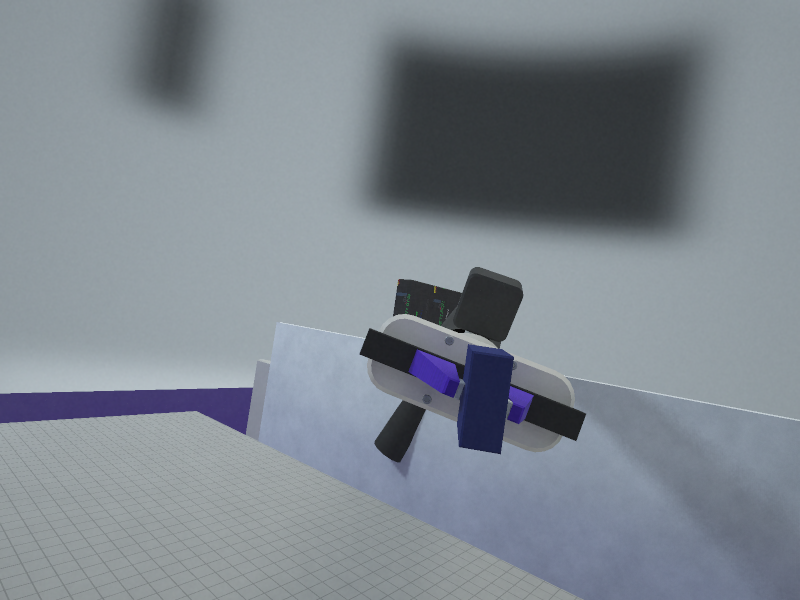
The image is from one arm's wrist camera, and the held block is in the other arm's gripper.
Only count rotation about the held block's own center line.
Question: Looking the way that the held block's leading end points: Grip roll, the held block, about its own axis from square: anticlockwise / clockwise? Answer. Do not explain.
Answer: Clockwise

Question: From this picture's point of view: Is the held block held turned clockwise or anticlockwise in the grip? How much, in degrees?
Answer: 13.1° anticlockwise

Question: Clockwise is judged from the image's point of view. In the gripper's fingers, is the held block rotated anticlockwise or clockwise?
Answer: Anticlockwise

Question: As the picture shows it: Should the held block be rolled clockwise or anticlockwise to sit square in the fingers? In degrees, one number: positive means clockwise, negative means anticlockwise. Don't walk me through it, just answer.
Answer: +13.1

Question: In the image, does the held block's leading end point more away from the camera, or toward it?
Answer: Toward
